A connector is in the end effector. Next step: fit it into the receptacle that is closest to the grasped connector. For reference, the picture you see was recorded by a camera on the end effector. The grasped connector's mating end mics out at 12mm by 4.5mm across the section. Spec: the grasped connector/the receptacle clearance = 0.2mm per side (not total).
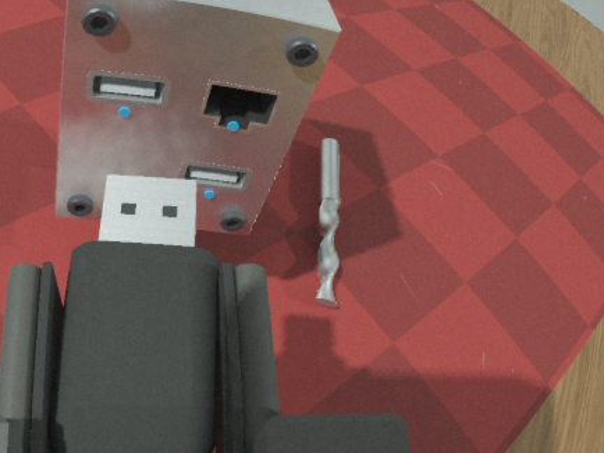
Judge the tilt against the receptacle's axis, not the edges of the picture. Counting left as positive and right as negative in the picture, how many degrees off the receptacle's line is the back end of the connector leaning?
4°
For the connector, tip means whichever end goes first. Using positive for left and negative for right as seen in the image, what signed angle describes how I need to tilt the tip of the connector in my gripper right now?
4°
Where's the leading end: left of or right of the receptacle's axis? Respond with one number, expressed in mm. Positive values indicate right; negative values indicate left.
+3.8
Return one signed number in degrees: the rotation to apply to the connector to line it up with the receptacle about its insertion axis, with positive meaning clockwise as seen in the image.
8
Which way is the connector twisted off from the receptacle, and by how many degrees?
Counterclockwise, 8°
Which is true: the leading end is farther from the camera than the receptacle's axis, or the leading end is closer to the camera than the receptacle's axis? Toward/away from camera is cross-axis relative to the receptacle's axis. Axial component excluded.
closer
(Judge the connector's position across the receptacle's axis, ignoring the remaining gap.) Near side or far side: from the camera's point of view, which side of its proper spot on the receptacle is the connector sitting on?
Near side
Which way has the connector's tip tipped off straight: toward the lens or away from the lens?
Toward the lens, by 5°.
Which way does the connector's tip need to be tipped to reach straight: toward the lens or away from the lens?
Away from the lens, by 5°.
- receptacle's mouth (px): (128, 89)
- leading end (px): (151, 186)
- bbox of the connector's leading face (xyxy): [106, 173, 197, 199]
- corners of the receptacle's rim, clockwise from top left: (93, 75), (165, 82), (160, 103), (91, 96)
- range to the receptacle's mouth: 10.7 cm
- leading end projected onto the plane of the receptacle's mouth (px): (150, 64)
